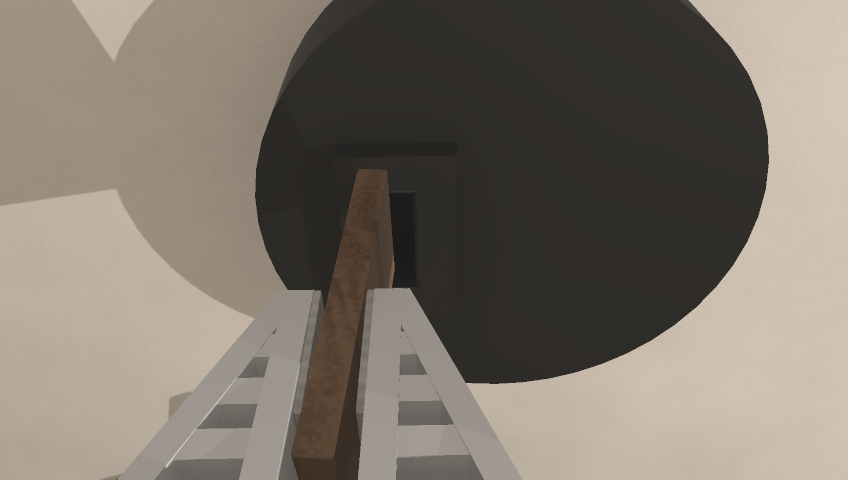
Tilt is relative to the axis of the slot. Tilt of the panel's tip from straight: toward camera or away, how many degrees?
Toward, 6°
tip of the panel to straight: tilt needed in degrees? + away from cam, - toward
+6°
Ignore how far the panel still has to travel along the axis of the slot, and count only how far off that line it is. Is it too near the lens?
Yes
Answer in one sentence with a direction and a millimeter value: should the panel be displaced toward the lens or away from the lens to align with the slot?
It should be displaced 13 mm away from the lens.
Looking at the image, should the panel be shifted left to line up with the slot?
No
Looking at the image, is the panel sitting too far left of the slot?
Yes
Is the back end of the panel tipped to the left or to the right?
left
